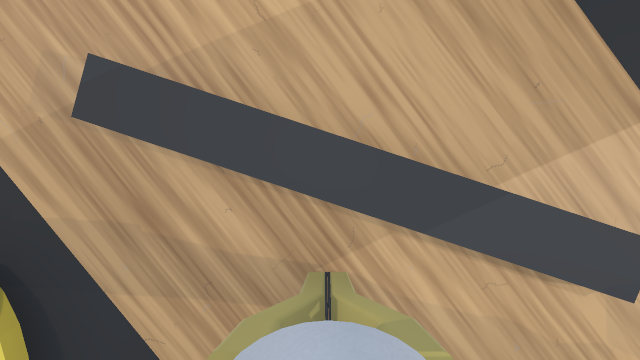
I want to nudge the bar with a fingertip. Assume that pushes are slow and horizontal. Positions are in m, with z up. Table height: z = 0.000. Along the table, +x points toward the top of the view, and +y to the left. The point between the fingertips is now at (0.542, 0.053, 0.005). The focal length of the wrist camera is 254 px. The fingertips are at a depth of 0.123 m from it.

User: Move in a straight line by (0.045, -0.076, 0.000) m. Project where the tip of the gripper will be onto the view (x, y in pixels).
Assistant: (490, 202)

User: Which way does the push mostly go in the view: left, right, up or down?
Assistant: right

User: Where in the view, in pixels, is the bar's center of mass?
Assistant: (359, 177)

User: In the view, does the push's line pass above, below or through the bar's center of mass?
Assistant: Below it

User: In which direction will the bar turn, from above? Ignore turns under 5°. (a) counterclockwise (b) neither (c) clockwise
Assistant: a
